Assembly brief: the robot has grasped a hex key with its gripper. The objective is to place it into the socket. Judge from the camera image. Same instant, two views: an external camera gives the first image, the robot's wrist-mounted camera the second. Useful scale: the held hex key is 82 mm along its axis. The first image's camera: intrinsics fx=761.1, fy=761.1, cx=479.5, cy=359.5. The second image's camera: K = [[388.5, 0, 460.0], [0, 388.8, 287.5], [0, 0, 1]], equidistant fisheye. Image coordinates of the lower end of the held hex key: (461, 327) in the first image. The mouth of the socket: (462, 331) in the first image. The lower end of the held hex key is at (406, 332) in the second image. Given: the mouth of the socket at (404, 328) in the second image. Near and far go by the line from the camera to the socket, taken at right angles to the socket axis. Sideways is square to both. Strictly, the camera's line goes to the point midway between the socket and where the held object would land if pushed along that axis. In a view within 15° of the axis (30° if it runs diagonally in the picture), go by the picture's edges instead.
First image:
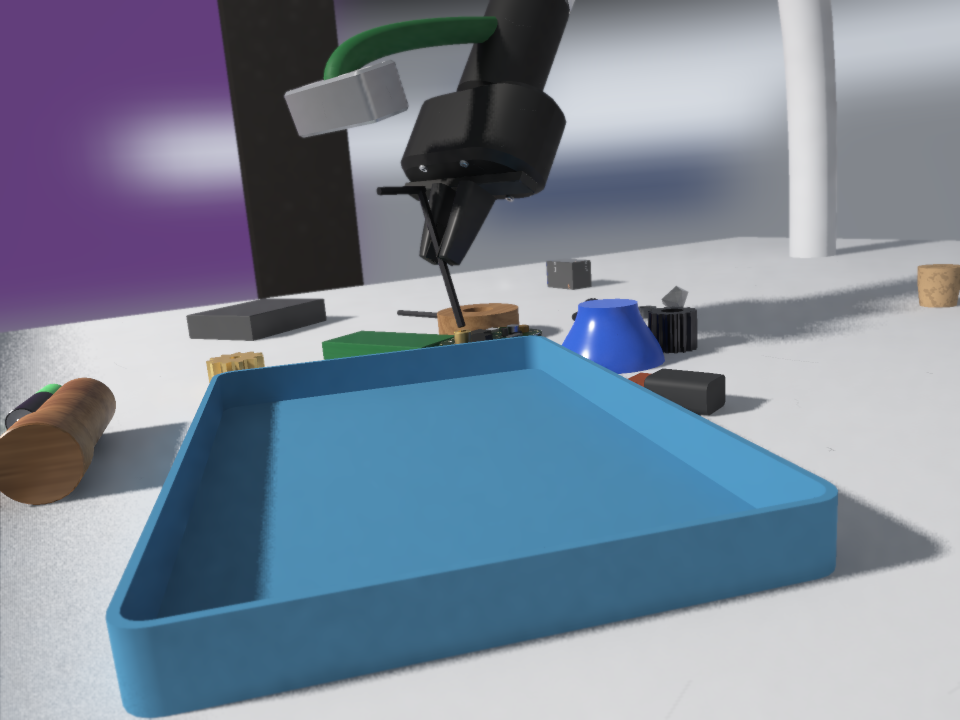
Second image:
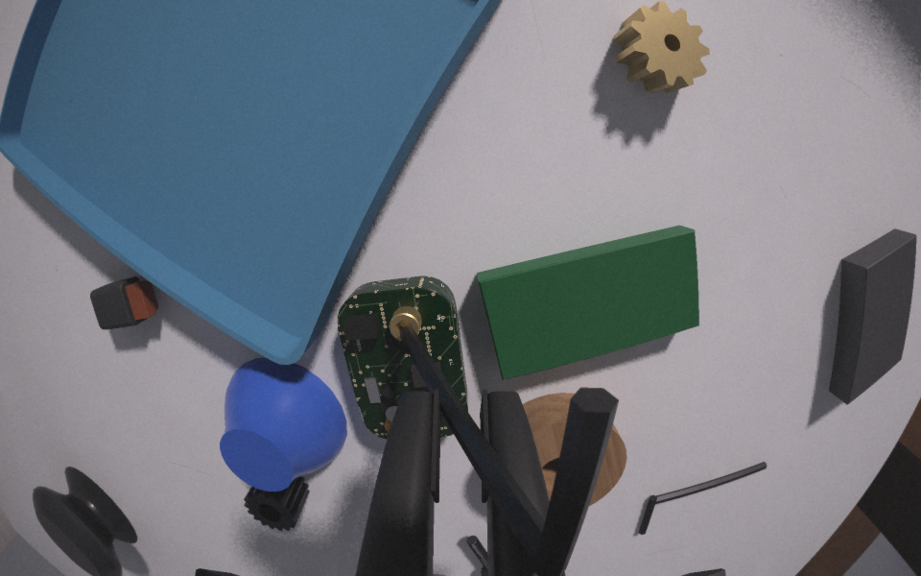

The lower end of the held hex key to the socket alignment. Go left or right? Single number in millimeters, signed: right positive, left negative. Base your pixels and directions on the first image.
0.2
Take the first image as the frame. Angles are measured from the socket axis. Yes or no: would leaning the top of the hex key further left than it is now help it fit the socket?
no
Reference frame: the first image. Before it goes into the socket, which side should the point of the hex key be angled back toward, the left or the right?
It should be angled back toward the left.
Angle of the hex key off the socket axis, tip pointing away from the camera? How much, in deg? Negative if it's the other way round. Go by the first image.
-17
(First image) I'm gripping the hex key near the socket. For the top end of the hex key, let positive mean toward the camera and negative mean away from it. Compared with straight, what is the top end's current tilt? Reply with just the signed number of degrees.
-17
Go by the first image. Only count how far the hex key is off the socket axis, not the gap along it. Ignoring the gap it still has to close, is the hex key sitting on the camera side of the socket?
No
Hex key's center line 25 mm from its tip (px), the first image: (448, 283)
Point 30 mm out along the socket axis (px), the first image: (458, 276)
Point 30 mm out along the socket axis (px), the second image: (386, 378)
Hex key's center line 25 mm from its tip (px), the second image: (431, 374)
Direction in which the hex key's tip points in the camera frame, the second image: [-0.36, -0.30, 0.89]
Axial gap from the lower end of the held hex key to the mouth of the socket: 2.0 mm
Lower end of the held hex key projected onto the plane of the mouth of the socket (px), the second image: (407, 330)
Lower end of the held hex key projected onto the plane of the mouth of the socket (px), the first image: (462, 330)
